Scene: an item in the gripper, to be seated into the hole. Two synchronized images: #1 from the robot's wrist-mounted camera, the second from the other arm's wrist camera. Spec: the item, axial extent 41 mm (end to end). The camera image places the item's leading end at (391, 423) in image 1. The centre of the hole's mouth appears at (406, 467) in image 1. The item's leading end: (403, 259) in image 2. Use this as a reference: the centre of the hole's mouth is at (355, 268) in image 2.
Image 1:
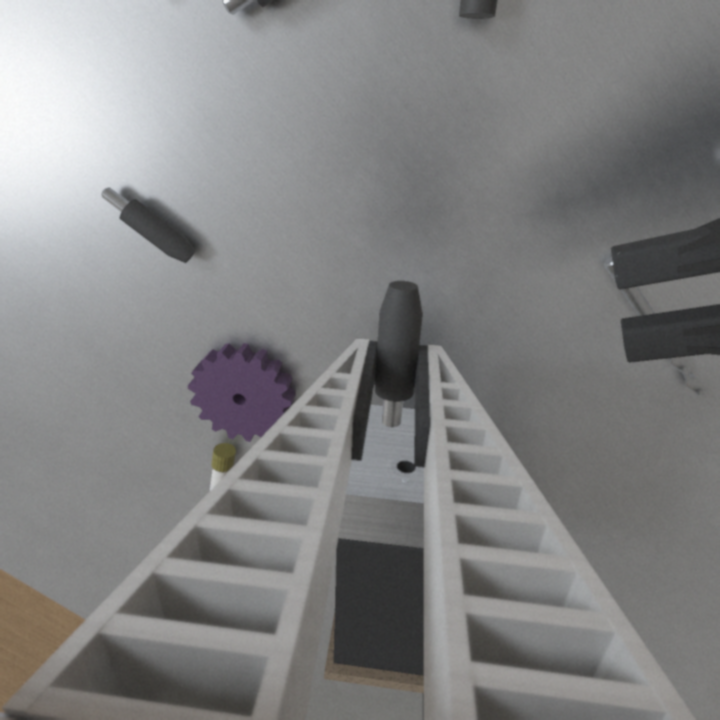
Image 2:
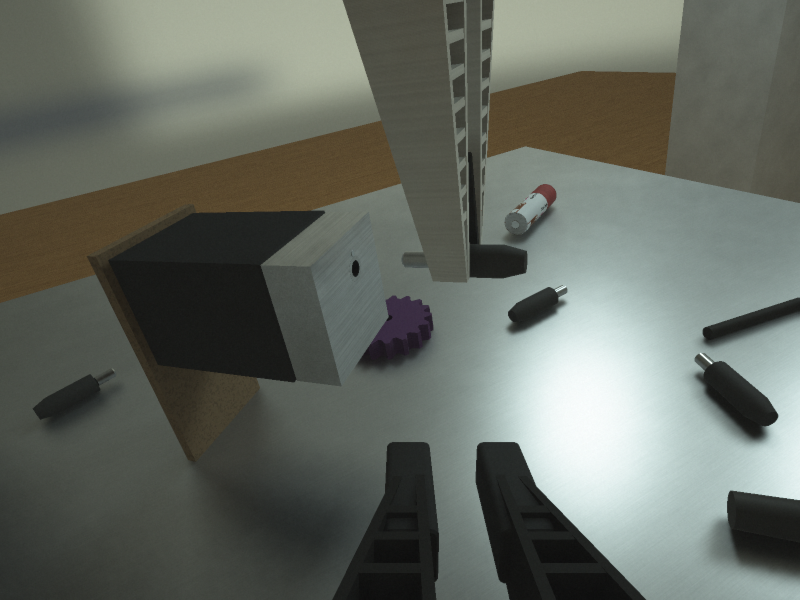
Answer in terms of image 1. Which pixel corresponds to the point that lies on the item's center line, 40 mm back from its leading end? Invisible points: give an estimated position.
(403, 289)
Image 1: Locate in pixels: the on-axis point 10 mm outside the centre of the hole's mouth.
(409, 440)
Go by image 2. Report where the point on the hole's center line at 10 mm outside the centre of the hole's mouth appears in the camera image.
(381, 269)
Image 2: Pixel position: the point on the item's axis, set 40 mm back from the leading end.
(522, 261)
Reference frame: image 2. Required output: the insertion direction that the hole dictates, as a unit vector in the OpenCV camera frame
[-0.93, -0.05, 0.37]
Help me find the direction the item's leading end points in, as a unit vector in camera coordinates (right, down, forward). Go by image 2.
[-0.93, -0.05, 0.37]
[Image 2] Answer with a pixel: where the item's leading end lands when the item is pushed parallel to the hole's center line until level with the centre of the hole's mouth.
(361, 258)
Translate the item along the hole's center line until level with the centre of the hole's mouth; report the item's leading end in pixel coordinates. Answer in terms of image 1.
(387, 467)
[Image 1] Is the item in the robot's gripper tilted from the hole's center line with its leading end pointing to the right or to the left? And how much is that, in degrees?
0 degrees
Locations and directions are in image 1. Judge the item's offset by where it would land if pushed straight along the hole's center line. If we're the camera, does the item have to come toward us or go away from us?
away from us
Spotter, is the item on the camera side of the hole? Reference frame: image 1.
Yes
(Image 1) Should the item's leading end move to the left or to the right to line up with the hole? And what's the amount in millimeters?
right, 5.5 mm
